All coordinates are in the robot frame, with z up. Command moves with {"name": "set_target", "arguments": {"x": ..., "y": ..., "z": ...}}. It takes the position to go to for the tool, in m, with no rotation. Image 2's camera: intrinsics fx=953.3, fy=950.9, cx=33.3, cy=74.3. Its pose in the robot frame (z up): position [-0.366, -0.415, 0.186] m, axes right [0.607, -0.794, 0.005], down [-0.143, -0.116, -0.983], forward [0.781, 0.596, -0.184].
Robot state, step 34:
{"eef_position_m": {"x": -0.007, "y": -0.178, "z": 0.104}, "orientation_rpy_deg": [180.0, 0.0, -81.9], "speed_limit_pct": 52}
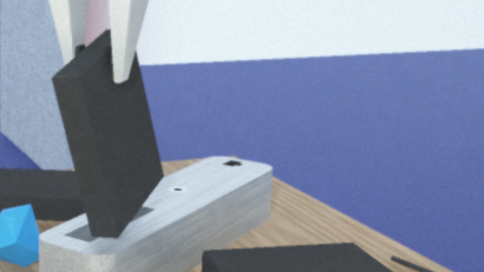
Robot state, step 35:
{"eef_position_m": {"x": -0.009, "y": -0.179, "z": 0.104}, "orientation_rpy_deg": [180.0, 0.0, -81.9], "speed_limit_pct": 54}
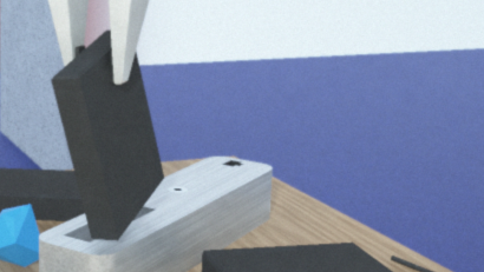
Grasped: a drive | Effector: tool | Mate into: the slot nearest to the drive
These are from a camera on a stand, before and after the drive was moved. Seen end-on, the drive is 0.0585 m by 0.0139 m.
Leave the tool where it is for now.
{"name": "set_target", "arguments": {"x": -0.009, "y": -0.179, "z": 0.104}}
